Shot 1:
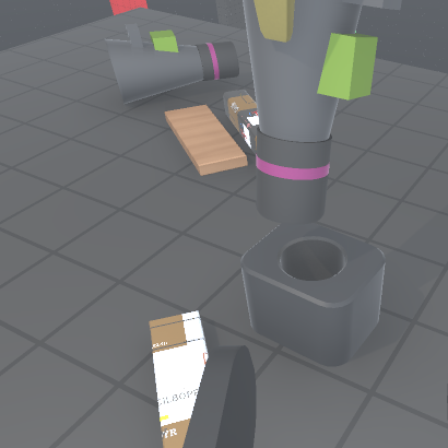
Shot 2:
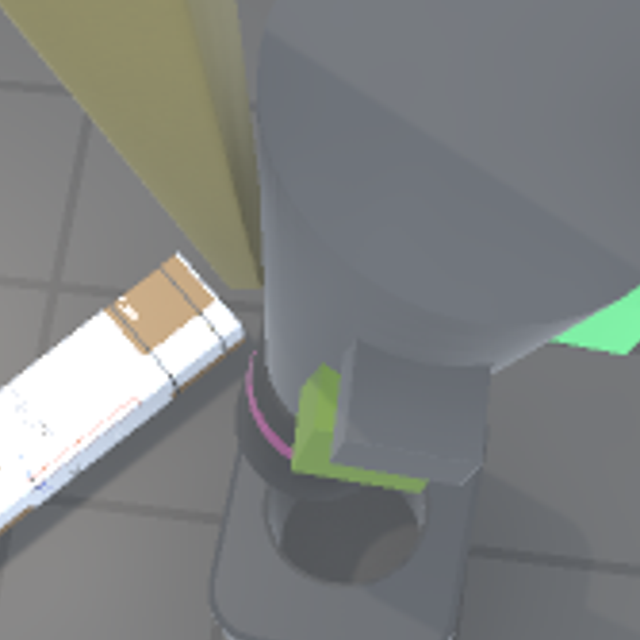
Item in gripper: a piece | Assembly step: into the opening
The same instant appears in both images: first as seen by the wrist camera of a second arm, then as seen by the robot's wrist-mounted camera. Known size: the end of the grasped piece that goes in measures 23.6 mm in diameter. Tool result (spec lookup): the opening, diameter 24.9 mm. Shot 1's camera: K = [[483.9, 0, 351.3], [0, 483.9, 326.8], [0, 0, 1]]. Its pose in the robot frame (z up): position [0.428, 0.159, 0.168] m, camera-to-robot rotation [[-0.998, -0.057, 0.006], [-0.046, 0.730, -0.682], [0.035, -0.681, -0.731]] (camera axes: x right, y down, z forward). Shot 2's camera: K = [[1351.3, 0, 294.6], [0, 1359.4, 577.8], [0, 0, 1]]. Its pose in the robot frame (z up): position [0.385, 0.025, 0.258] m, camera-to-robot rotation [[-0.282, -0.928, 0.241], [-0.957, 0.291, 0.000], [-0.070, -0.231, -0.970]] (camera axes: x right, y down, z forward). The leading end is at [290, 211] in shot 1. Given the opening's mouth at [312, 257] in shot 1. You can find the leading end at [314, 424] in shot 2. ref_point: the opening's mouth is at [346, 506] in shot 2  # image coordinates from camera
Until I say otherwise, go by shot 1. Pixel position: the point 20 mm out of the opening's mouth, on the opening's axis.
[311, 212]
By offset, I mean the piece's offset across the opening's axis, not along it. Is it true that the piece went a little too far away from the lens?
No
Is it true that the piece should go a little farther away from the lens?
Yes
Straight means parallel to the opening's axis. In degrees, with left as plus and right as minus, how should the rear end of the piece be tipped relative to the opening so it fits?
+6.4°
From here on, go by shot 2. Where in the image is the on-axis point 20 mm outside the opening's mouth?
[341, 467]
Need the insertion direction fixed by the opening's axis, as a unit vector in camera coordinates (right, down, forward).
[0.07, 0.23, 0.97]
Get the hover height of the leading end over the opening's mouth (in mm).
21
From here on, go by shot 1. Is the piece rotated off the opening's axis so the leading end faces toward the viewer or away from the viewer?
toward
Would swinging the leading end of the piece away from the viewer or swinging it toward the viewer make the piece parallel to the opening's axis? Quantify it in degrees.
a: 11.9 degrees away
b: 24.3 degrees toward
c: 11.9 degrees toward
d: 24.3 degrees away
a
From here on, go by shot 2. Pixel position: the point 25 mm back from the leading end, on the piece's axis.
[349, 361]
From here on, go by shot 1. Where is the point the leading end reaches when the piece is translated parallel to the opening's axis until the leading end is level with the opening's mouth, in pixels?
[293, 259]
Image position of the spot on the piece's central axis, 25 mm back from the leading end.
[294, 136]
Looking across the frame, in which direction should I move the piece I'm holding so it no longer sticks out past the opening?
To the right.
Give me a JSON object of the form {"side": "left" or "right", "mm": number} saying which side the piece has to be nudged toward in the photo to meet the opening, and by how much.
{"side": "right", "mm": 7}
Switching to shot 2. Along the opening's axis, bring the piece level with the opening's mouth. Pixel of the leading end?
[321, 470]
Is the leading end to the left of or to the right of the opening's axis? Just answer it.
left
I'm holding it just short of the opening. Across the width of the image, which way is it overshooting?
To the left.
